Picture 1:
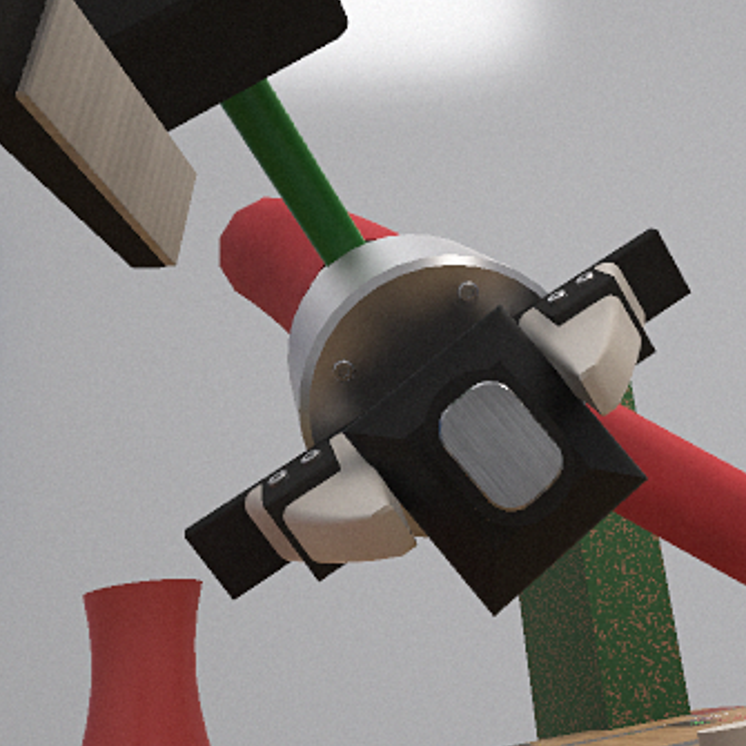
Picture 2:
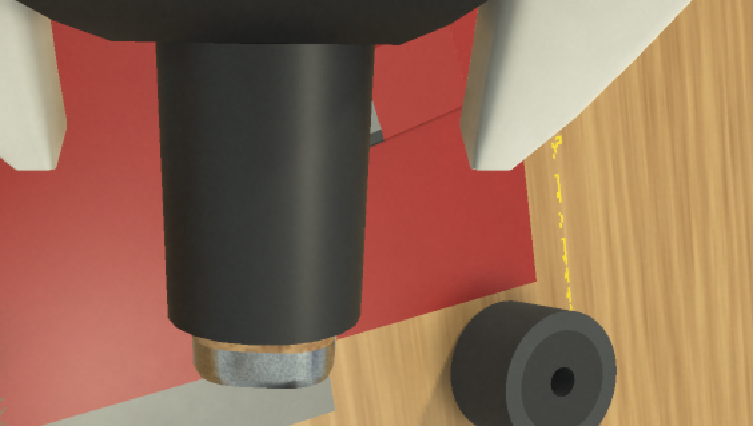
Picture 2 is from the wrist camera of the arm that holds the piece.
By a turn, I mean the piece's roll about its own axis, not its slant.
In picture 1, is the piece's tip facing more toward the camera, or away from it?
Toward
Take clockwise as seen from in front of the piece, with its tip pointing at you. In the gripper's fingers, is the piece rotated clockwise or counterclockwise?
Counterclockwise
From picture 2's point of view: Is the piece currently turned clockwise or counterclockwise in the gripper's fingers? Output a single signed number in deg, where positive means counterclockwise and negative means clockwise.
-6.2
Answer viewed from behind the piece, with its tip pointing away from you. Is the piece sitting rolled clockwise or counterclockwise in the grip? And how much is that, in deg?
Clockwise, 6.2 degrees
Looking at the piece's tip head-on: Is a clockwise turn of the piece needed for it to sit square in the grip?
Yes
